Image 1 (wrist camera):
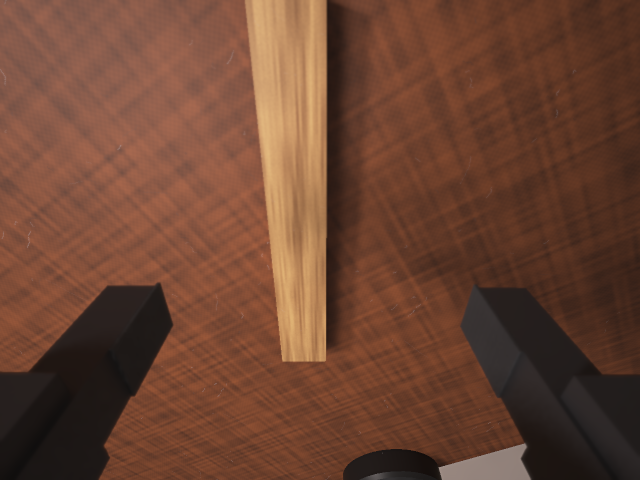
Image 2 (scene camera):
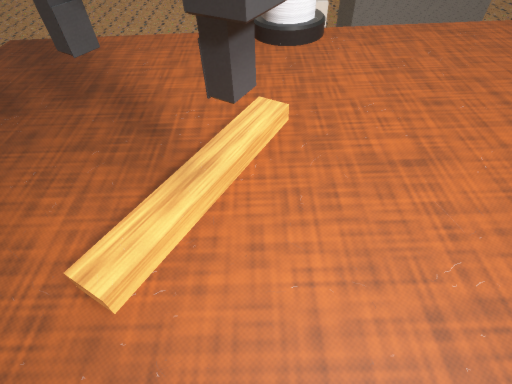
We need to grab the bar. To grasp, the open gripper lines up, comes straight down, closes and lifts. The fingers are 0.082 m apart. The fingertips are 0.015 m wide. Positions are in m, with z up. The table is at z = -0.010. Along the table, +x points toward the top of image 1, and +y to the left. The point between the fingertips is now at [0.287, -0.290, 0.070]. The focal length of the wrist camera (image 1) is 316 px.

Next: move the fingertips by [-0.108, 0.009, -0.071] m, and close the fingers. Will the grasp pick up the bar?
Yes

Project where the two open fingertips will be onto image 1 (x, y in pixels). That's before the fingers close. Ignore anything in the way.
[239, 357] and [367, 357]

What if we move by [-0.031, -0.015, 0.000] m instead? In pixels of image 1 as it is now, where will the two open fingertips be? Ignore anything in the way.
[235, 376] and [489, 377]

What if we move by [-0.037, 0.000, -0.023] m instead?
[214, 336] and [421, 337]

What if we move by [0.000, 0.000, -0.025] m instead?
[197, 254] and [437, 256]

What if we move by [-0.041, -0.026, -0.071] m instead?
[289, 272] and [442, 273]

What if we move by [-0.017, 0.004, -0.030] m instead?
[200, 285] and [414, 286]

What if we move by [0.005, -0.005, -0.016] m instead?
[201, 256] and [465, 258]

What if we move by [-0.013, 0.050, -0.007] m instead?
[28, 319] and [289, 320]

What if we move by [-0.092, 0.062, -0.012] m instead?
[90, 441] and [271, 442]
